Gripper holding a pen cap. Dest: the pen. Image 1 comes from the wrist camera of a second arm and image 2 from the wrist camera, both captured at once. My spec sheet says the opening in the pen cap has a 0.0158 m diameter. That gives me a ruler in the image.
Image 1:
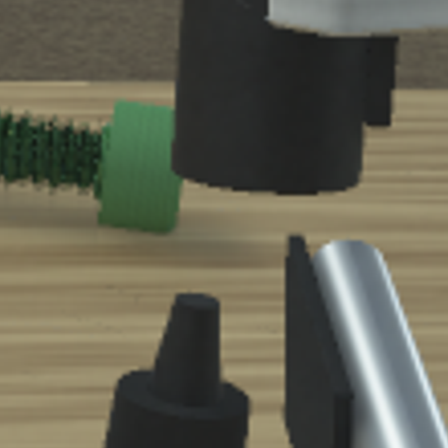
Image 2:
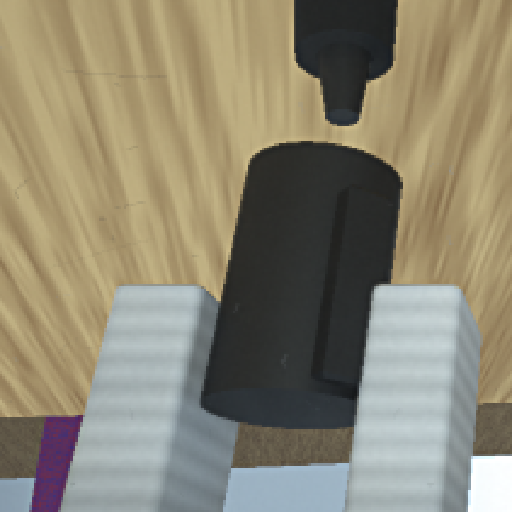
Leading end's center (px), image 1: [264, 175]
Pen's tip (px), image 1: [197, 299]
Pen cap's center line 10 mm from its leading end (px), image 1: [272, 72]
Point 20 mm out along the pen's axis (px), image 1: [228, 97]
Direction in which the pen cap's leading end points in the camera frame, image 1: [-0.04, 0.98, 0.21]
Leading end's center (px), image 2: [327, 175]
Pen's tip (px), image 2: [342, 117]
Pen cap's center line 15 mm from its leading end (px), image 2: [307, 293]
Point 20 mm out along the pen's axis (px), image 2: [337, 258]
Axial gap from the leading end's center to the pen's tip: 11.9 mm
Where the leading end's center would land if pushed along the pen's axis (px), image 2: [330, 92]
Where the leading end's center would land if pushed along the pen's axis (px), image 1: [246, 293]

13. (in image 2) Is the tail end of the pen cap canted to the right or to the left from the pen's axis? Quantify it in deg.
6° left

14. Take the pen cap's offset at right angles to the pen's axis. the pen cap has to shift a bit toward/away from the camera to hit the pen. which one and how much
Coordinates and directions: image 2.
away, 6.0 mm

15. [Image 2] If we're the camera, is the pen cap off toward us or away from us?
toward us

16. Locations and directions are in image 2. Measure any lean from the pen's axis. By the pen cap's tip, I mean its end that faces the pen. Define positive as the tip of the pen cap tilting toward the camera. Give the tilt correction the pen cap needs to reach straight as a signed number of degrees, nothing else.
-2

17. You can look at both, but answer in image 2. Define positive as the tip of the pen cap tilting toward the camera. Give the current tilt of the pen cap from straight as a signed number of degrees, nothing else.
2

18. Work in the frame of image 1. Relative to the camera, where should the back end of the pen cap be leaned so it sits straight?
Toward the camera

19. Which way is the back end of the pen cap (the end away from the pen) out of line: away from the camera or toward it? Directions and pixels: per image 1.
Away from the camera
